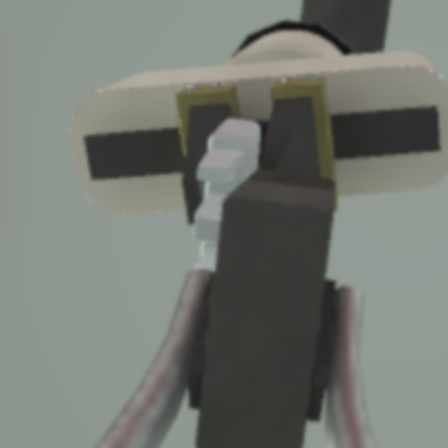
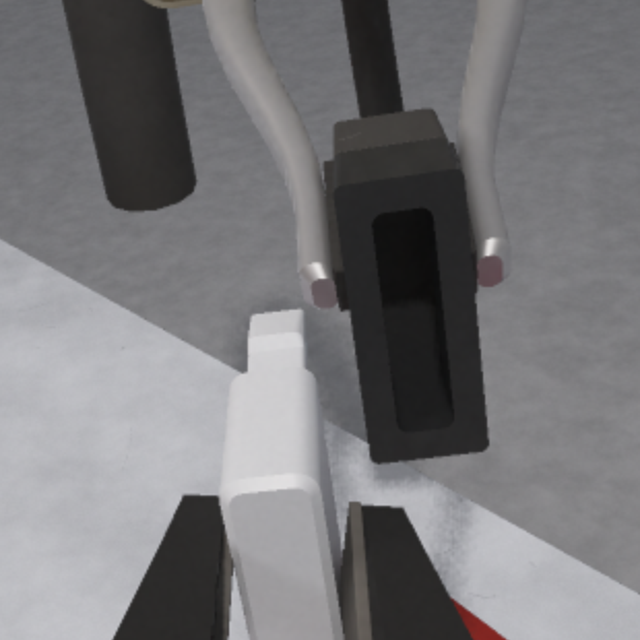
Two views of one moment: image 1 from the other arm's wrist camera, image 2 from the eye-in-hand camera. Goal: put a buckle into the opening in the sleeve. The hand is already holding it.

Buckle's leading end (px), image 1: [209, 229]
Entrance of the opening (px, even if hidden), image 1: [283, 271]
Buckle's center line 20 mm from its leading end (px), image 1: [224, 205]
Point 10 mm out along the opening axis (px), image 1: [286, 262]
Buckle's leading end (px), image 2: [292, 404]
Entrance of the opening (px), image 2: [414, 325]
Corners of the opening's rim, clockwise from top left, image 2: [370, 214], [432, 206], [455, 427], [398, 433]
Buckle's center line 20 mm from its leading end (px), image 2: [292, 495]
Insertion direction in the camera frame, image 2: [0.05, -0.41, 0.91]
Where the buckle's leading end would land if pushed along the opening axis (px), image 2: [294, 374]
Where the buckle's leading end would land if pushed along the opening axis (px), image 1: [201, 238]
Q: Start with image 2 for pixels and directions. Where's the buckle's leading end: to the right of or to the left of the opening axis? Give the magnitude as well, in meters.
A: 0.0172 m left
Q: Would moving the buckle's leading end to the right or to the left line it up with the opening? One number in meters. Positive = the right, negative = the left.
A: 0.0172
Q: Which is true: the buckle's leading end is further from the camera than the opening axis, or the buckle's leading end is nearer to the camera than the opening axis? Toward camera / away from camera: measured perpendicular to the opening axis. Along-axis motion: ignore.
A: Further
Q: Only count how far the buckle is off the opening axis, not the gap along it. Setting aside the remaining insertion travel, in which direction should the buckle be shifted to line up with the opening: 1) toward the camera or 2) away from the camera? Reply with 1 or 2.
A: 1
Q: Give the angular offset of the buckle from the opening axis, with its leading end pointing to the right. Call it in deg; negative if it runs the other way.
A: -1
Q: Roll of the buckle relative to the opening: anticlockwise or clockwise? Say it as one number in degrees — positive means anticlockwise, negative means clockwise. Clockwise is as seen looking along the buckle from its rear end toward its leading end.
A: -1
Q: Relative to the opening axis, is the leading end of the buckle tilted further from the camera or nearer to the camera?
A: Nearer
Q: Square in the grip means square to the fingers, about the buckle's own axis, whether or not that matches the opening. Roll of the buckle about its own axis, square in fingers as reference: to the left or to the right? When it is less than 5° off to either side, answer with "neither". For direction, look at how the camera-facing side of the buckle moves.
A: Left
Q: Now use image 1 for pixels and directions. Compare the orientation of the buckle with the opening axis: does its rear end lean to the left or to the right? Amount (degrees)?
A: 2° right
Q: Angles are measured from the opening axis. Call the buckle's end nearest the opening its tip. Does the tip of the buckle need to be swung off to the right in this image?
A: Yes.
